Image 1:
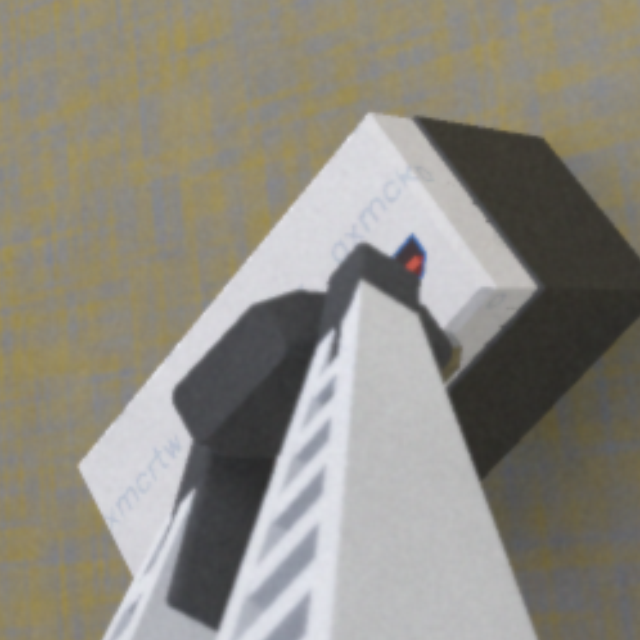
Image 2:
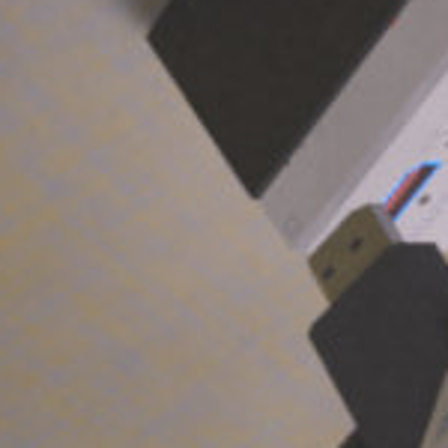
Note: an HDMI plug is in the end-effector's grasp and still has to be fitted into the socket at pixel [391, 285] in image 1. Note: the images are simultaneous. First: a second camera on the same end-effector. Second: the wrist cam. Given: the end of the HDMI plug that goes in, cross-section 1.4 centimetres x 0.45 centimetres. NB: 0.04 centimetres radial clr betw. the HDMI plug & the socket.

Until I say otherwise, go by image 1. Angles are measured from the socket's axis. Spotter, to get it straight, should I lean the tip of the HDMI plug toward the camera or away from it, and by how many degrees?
Toward the camera, 4°

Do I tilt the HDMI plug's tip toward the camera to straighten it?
Yes.

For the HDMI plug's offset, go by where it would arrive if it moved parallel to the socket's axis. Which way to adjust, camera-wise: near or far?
Far.

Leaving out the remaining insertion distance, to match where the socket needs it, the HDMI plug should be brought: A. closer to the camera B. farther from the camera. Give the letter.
B

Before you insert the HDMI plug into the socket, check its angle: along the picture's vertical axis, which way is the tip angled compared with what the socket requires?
Down

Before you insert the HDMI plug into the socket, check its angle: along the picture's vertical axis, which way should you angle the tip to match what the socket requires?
Up

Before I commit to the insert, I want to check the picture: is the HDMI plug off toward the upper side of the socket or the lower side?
It's off toward the lower side in the picture.
